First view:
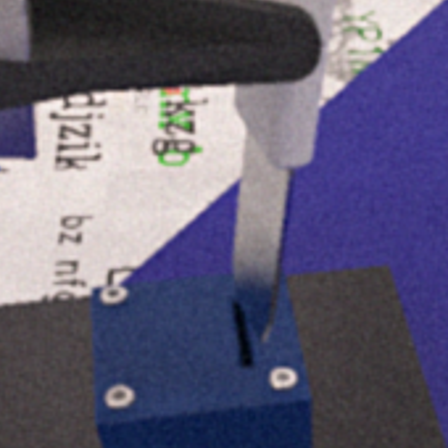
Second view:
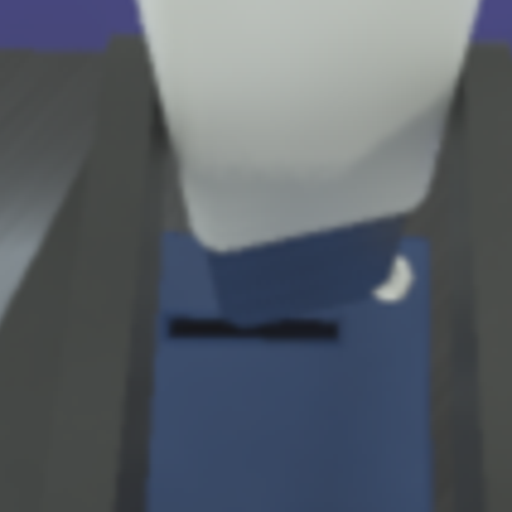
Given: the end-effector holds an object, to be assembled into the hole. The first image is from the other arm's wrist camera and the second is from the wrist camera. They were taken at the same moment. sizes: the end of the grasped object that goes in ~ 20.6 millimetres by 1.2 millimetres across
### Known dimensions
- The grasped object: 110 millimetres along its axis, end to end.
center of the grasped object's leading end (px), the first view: (249, 320)
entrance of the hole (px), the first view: (242, 330)
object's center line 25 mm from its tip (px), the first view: (260, 223)
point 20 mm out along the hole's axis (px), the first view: (236, 259)
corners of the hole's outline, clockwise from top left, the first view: (231, 299), (242, 298), (254, 364), (242, 365)
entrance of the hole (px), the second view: (253, 328)
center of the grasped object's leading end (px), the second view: (304, 311)
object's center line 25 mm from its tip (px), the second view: (306, 251)
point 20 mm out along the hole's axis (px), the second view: (246, 311)
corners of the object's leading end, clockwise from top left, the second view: (245, 322), (363, 296), (364, 300), (246, 327)
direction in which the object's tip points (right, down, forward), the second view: [-0.02, 0.42, 0.91]
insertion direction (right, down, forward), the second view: [-0.02, 0.29, 0.96]
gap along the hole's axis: 8.8 mm
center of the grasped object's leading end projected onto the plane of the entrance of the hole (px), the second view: (305, 319)
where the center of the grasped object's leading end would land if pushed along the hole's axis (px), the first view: (251, 350)
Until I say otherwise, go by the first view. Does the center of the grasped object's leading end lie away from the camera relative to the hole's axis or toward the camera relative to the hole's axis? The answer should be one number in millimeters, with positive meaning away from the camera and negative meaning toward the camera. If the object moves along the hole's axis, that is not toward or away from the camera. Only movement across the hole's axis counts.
-6.5
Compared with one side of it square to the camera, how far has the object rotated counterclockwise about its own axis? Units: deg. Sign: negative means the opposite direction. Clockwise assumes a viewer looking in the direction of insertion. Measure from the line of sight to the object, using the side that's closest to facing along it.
25.3
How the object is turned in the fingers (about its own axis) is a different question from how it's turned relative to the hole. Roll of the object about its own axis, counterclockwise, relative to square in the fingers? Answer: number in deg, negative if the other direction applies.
14.0
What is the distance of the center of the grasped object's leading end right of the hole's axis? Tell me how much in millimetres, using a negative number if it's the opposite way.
1.7
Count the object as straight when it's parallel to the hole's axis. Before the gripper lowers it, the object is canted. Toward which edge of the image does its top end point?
Right
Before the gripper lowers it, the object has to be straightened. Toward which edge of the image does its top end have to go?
Left
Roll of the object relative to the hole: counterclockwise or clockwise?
counterclockwise
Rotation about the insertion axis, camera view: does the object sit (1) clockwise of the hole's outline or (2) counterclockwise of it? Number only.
2
